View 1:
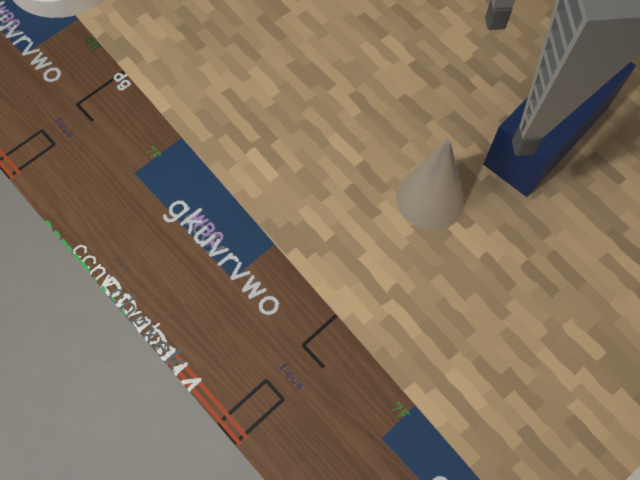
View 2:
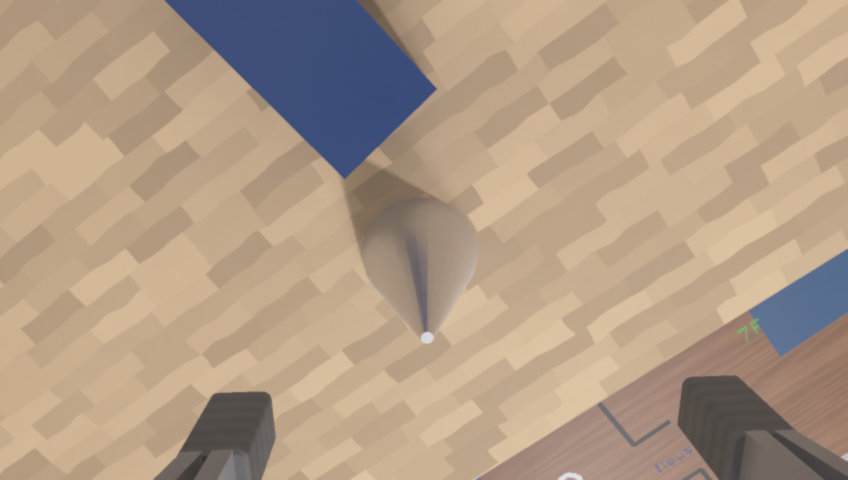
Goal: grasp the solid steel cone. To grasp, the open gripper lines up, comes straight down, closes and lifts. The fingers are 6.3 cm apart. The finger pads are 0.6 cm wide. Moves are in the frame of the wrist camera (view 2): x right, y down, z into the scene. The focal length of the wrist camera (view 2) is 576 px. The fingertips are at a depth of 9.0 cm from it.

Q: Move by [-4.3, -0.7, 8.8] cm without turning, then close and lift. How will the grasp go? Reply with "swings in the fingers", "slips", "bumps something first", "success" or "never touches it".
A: bumps something first
